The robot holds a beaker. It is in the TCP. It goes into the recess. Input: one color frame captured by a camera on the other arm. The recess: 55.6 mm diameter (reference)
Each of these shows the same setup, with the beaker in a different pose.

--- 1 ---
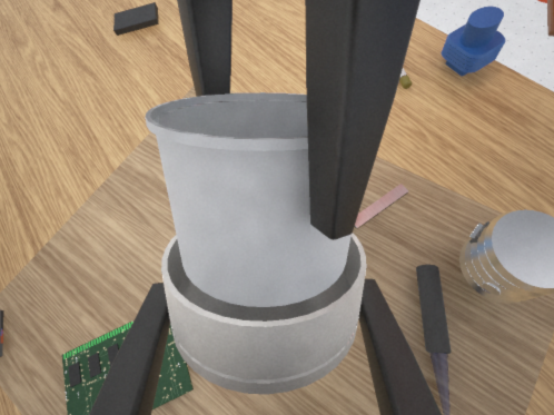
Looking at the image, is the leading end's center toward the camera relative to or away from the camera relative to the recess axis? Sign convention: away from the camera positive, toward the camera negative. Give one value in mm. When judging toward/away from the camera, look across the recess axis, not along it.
0

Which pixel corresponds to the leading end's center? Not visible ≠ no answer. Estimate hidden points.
[265, 247]

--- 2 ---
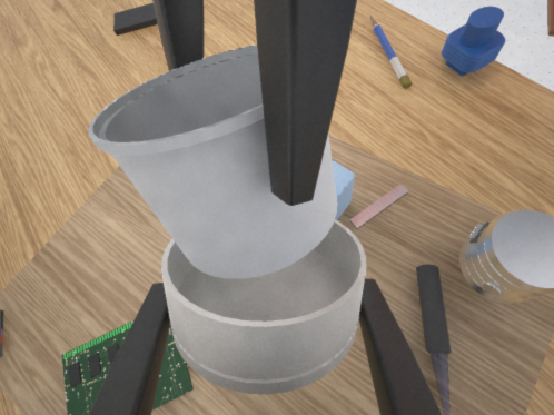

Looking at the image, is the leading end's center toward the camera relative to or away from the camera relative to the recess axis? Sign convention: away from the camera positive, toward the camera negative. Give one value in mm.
5

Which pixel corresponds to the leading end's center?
[257, 213]
